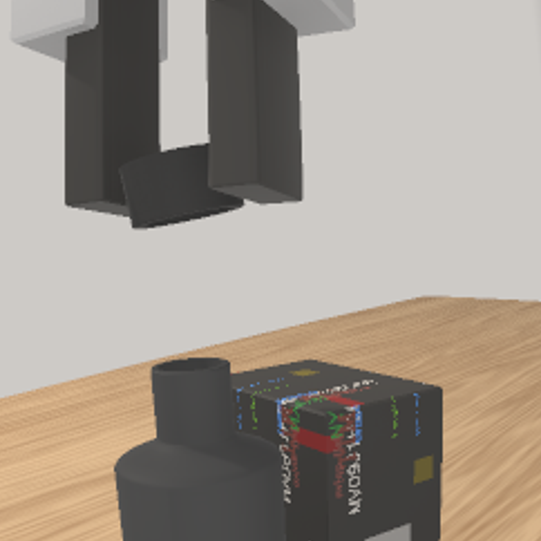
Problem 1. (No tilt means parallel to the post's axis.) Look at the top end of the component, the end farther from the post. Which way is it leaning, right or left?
Left
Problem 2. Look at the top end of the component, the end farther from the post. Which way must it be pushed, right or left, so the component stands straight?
Right
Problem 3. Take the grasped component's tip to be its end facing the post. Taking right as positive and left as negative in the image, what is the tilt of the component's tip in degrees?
7°
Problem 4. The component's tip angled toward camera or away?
toward
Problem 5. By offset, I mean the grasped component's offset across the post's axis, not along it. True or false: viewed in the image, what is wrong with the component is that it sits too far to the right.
True
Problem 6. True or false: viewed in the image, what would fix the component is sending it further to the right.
False
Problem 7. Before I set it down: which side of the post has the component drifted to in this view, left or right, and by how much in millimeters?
Right, 2.3 millimeters
